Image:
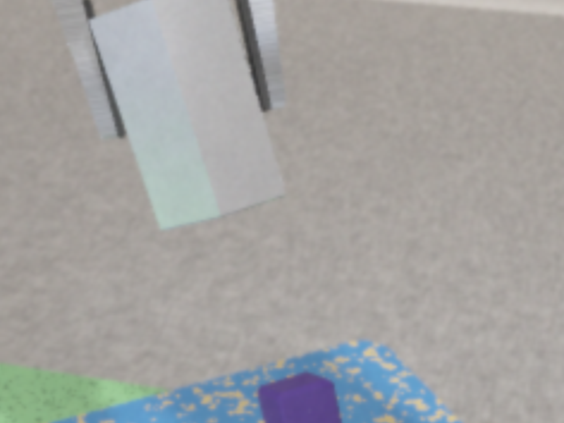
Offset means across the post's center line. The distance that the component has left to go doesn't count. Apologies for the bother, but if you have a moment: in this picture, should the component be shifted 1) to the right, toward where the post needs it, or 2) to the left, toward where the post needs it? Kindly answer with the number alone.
1
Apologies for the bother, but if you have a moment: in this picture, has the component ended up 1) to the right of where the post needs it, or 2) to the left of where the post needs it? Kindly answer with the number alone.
2
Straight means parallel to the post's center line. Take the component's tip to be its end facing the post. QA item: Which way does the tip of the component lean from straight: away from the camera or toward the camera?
The tip leans 2° away from the camera.
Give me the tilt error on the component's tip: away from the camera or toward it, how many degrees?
Away from the camera, 2°
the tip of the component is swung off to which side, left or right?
right
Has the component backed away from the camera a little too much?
Yes
